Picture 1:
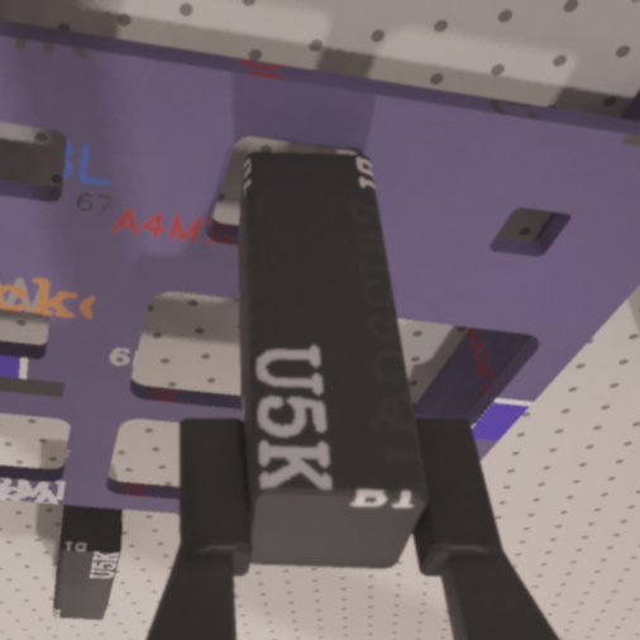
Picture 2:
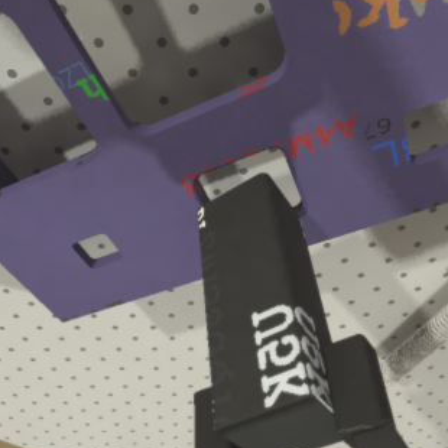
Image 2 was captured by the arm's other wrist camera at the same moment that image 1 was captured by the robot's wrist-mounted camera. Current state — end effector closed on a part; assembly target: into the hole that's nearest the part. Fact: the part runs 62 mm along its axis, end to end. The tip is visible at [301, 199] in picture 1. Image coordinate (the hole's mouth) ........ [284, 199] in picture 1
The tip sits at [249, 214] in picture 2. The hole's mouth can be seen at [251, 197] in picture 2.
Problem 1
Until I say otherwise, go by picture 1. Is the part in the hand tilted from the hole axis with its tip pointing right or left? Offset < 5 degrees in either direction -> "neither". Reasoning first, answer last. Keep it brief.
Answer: Tip at [301, 199]
50 mm back along its center line: [322, 451]
If it were straight, that would be at [336, 453]
The difference has a component of 13.2 px left
At about 7.61 px/mm, that's 13.2 / 7.61 = 1.7 mm
Its back end leans asin(1.7 / 50) = 2° that way, so its tip points right
Final answer: neither
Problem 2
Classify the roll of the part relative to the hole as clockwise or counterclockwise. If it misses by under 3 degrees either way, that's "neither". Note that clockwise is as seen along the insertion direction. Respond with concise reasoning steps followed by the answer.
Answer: Across its tip, its midline runs from [243, 197] to [358, 200]
Matched to the hole, that would run from [245, 190] to [355, 208]
So it's rolled about 10° counterclockwise
Final answer: Counterclockwise
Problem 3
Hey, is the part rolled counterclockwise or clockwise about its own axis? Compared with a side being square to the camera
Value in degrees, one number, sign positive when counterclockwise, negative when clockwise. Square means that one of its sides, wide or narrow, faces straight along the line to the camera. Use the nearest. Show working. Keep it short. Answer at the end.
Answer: Across its tip, its midline runs from [243, 197] to [358, 200]
Square to the camera, that would run from [244, 205] to [359, 192]
So it's rolled about 10° clockwise
Final answer: -10
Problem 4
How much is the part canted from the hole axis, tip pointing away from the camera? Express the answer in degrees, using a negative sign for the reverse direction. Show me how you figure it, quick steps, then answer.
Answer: Tip at [301, 199]
50 mm back along its center line: [322, 451]
If it were straight, that would be at [336, 453]
The difference has a component of 3.1 px closer to the camera
At about 3.85 px/mm, that's 3.1 / 3.85 = 0.8 mm
Its back end leans asin(0.8 / 50) = 1° that way, so its tip points farther from the camera
Final answer: 1
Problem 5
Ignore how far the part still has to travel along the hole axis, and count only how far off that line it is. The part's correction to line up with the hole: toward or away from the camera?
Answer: Away
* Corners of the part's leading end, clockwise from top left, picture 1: [247, 152], [368, 155], [349, 241], [240, 239]
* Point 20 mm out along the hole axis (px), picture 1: [294, 284]
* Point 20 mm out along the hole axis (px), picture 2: [258, 253]
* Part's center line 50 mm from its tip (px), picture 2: [277, 379]
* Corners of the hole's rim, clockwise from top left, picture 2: [194, 180], [280, 147], [306, 213], [227, 239]
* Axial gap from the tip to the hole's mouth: 2.8 mm
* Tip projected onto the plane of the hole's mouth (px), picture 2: [248, 207]
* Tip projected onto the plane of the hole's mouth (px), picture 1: [299, 188]
